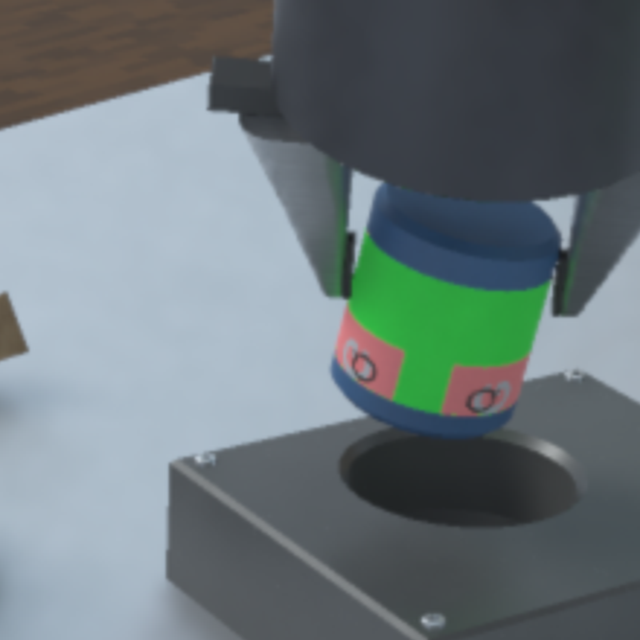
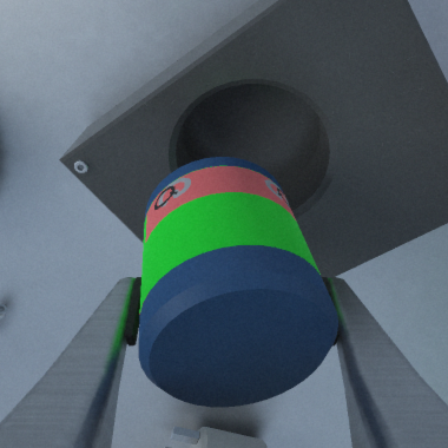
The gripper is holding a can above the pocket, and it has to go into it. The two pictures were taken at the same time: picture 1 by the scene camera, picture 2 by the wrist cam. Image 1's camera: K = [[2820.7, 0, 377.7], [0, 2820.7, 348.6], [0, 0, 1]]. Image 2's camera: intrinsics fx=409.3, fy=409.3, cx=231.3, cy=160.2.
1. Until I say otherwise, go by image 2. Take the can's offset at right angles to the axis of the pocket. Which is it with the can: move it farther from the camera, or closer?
Move it closer to the camera, 7 mm.
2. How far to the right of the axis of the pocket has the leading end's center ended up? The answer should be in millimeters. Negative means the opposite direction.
-10
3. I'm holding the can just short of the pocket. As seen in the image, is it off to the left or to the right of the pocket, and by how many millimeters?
To the left, 10 mm
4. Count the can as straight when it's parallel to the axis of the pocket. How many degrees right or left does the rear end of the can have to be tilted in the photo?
10.0° left.
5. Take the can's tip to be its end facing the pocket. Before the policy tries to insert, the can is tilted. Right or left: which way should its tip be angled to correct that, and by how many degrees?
Right, 10.0 degrees
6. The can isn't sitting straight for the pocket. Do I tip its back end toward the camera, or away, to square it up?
Toward
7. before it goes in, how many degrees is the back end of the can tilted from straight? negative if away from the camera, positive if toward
-2.7°
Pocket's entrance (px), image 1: (462, 472)
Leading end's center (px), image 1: (420, 396)
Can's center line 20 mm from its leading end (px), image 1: (443, 310)
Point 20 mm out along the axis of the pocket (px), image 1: (469, 385)
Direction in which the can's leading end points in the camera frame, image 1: [-0.23, 0.88, 0.42]
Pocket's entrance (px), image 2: (252, 161)
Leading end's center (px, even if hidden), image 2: (216, 213)
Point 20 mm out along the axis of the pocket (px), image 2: (253, 195)
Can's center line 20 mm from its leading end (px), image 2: (226, 265)
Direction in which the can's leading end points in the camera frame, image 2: [-0.15, -0.50, 0.85]
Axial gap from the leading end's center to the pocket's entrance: 20 mm
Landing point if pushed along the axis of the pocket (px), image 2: (219, 178)
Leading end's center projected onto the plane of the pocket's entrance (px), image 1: (414, 482)
